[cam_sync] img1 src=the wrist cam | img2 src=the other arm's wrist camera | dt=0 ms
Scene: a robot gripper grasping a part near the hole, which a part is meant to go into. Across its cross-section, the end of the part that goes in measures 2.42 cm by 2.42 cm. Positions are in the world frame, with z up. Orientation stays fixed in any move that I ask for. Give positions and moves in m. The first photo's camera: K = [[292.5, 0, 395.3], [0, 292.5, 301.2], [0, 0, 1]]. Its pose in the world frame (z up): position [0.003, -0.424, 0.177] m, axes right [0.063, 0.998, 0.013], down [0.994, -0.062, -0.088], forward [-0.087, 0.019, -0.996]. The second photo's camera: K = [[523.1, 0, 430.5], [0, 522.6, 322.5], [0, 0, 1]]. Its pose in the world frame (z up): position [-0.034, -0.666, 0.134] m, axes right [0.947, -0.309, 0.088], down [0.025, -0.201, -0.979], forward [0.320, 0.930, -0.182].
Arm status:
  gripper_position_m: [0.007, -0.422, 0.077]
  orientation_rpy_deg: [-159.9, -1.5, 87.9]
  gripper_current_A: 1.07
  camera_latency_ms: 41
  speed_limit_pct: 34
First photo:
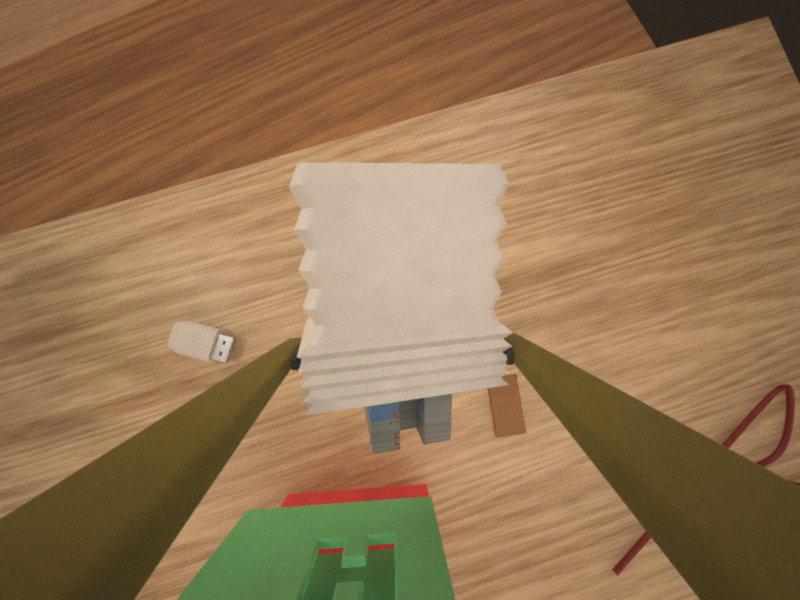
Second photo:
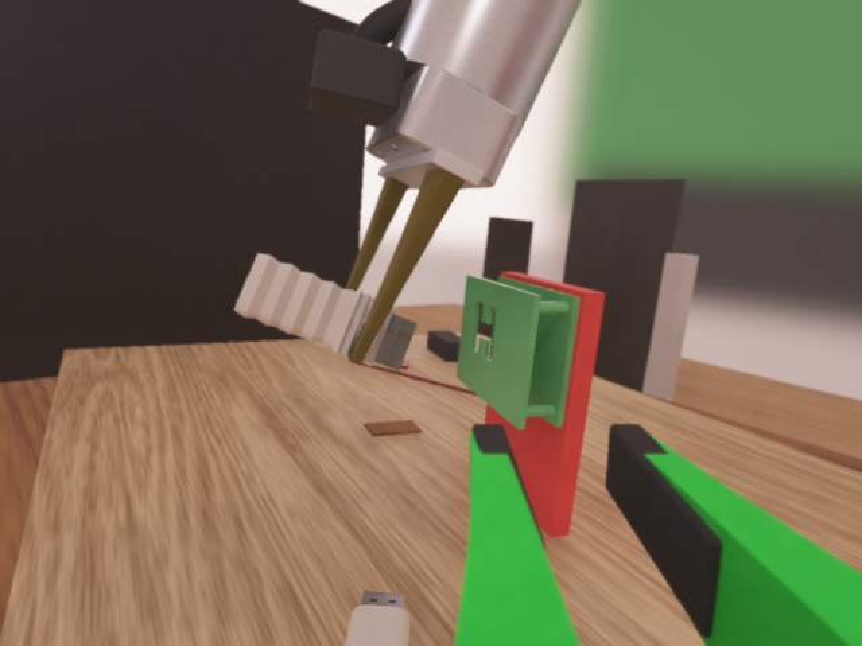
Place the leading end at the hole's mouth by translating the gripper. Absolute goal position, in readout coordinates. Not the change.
[0.042, -0.440, 0.089]
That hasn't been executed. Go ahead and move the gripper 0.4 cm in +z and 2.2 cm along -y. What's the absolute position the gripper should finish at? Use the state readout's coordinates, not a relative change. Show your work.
Now at [0.007, -0.422, 0.077]
Move by [0.000, -0.022, 0.004]
x: 0.007 + 0.000 = 0.007
y: -0.422 - 0.022 = -0.444
z: 0.077 + 0.004 = 0.081
=> [0.007, -0.444, 0.081]
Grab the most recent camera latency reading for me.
41 ms
